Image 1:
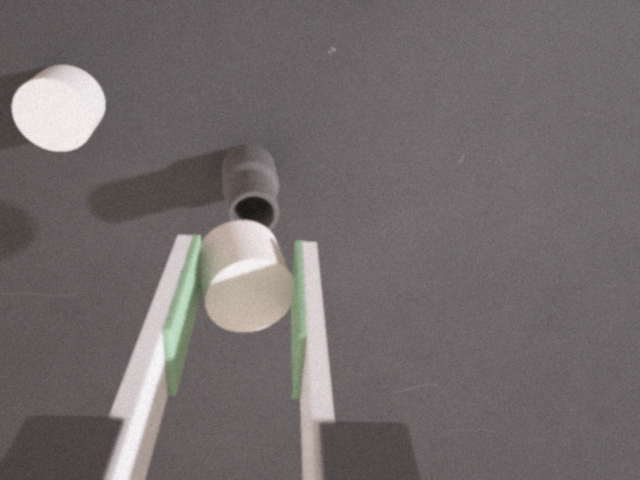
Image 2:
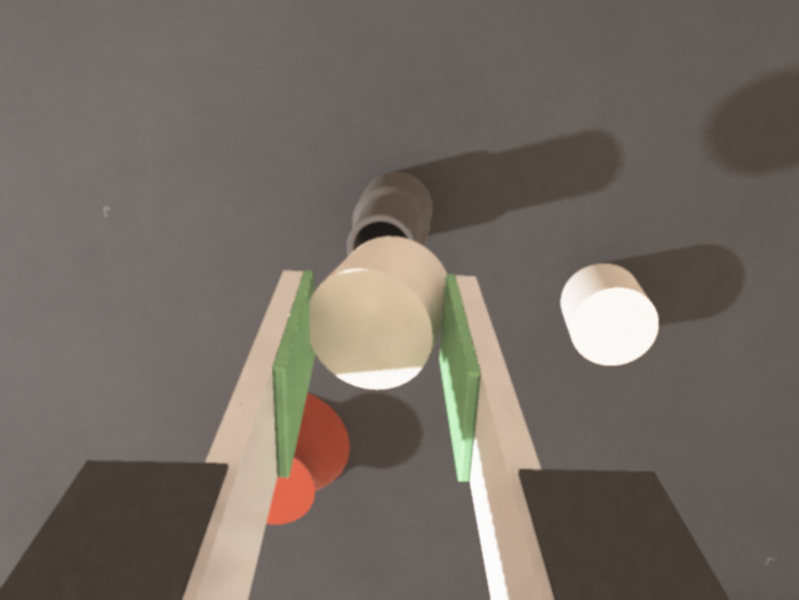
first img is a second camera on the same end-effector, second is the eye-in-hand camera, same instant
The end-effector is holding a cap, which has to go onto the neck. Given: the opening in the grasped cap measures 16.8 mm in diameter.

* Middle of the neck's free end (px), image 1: (253, 215)
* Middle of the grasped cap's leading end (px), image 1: (238, 255)
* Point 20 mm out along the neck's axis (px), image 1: (257, 249)
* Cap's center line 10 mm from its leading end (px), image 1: (245, 276)
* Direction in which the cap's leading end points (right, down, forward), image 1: [-0.30, -0.51, 0.80]
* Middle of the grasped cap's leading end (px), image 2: (395, 291)
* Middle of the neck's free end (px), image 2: (381, 249)
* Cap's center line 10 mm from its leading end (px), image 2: (381, 311)
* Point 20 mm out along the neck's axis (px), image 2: (369, 281)
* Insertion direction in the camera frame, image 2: [0.09, -0.39, 0.92]
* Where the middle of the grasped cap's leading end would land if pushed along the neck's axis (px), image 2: (405, 251)
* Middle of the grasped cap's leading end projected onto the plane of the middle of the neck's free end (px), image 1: (236, 214)
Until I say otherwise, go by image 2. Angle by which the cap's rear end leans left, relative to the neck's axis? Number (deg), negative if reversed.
9
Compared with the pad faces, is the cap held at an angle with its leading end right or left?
Right
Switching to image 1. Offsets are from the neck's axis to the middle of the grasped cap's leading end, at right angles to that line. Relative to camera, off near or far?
Near
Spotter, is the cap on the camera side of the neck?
Yes
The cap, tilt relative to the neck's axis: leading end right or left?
Left
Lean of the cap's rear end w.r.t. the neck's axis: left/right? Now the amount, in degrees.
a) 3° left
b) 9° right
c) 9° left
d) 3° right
b
